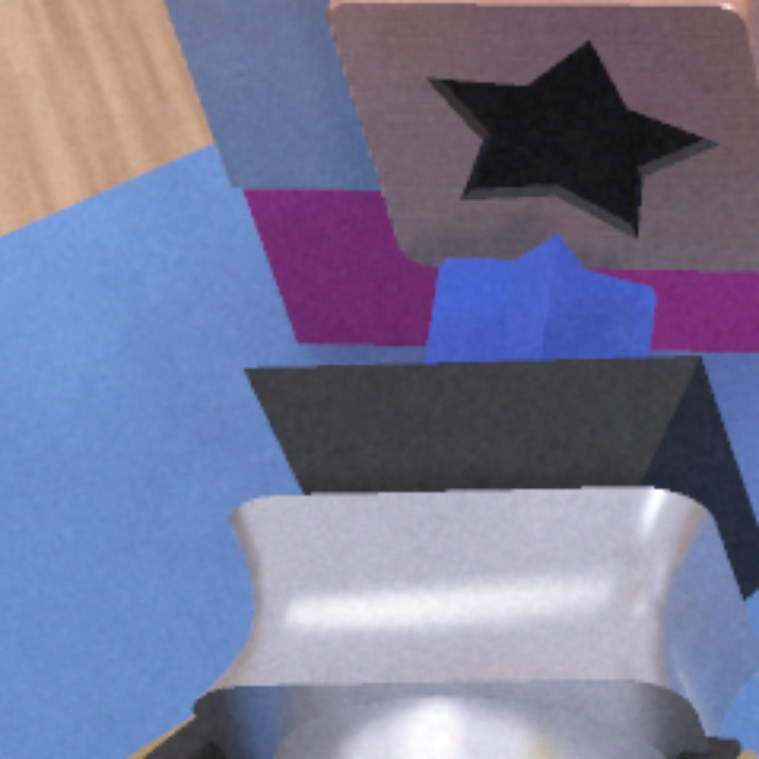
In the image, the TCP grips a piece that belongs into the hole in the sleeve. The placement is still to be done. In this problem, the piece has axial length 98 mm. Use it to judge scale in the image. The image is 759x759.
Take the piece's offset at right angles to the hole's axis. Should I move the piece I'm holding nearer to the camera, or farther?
I should move it nearer.
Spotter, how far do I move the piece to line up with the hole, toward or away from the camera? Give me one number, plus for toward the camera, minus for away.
+14.5 mm
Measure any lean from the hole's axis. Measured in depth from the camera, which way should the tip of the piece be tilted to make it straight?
Away from the camera
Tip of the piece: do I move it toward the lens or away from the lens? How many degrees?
Away from the lens, 6°
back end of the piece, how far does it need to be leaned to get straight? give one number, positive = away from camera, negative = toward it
-6°
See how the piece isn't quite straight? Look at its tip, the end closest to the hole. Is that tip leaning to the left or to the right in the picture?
Left
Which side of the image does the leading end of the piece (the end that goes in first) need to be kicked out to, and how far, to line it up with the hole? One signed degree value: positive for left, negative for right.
-5°
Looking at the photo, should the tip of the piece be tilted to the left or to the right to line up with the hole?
To the right.
